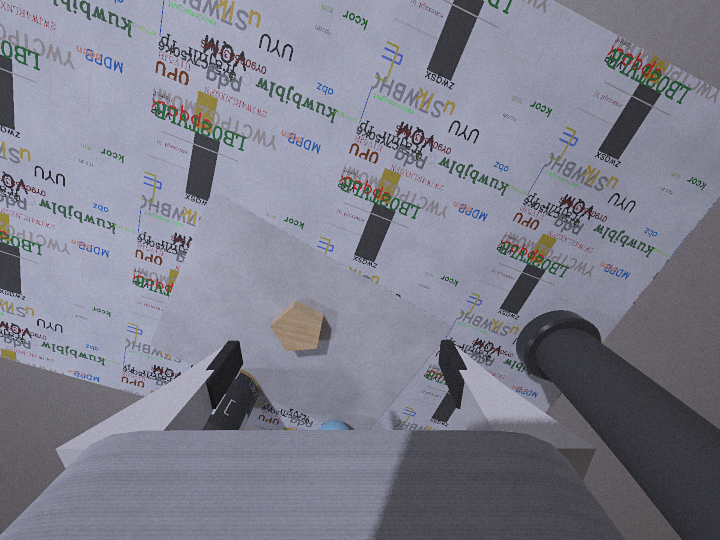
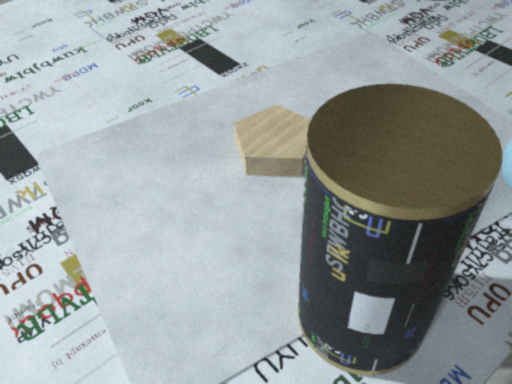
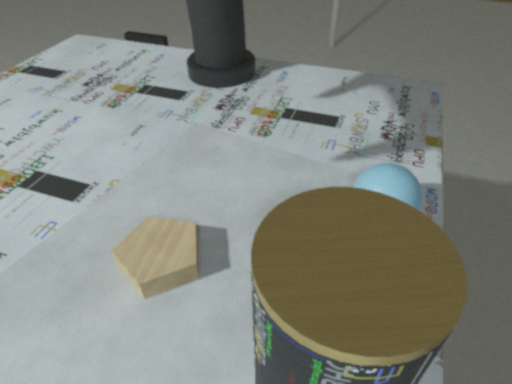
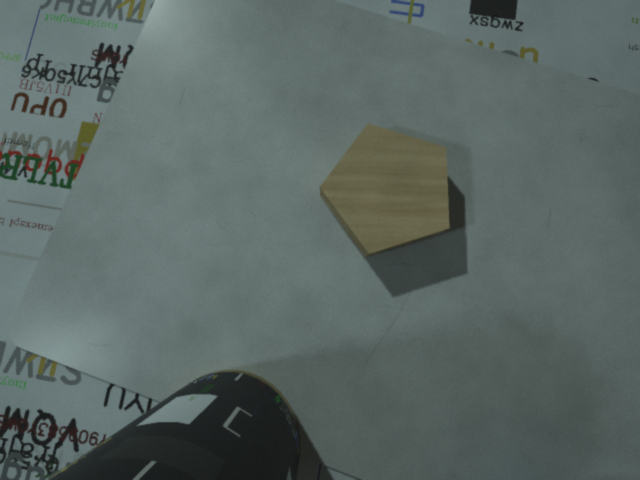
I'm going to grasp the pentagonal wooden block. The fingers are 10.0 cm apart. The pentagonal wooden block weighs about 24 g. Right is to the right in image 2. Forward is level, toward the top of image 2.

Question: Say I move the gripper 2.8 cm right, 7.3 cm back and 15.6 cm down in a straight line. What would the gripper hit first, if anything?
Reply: Nothing
